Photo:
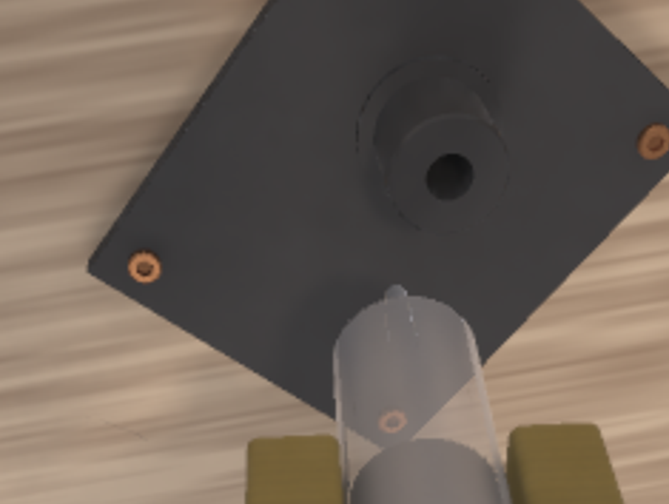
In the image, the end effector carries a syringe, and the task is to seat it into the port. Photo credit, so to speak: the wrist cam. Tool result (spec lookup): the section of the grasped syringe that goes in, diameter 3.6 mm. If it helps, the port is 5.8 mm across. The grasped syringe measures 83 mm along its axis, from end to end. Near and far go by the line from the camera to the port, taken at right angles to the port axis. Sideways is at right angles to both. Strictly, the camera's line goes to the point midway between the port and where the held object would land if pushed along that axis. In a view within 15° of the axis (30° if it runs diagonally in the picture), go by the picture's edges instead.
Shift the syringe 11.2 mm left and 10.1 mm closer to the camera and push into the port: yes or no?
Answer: No. That move goes the wrong way. Swing the syringe's tail end 5° right, pivoting on its leading end. Move the syringe 11.2 mm right and 10.1 mm closer to the camera. Then guide it straight in.
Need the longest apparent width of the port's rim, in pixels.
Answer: 50 px
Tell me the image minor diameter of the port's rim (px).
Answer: 45 px
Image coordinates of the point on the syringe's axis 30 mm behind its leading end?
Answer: (417, 444)
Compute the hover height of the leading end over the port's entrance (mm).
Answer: 3.0 mm
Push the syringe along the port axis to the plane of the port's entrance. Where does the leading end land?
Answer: (392, 283)
